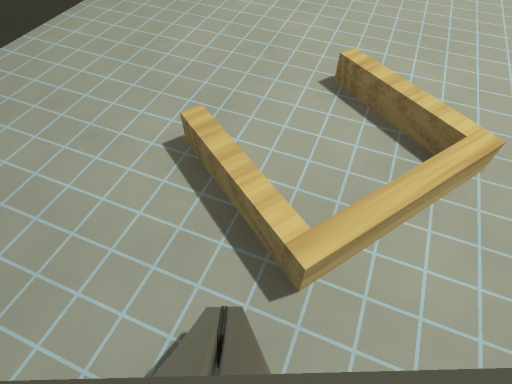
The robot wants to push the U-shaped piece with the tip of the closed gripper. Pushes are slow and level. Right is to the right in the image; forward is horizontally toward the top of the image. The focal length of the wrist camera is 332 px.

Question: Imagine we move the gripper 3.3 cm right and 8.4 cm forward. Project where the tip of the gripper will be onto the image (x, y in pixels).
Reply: [292, 165]

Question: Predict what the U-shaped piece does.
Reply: It slides, and turns clockwise by about 10° (seen from above).

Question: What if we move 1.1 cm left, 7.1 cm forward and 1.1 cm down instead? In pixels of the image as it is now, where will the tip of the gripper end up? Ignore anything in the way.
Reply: [212, 195]

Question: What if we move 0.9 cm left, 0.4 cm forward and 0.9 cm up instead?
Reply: [199, 302]
